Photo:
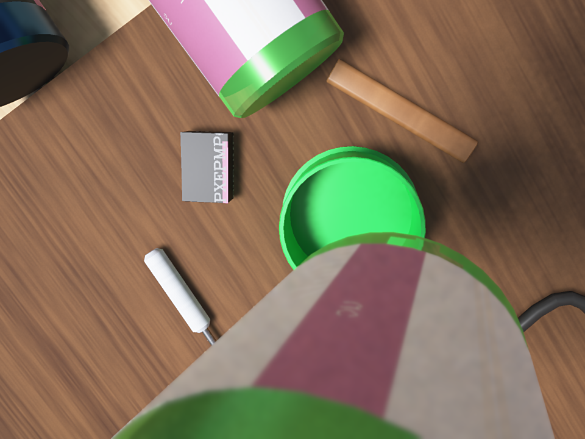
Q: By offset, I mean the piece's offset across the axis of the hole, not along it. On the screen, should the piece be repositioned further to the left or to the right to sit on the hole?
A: It should be repositioned further to the left.

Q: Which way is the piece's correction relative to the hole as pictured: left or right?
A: Left

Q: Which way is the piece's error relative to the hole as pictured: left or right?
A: Right

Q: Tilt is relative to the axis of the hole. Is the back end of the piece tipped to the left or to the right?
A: left

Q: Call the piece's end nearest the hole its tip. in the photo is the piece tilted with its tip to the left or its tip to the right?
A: right

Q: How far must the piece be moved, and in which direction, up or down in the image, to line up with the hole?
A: 1.4 mm up
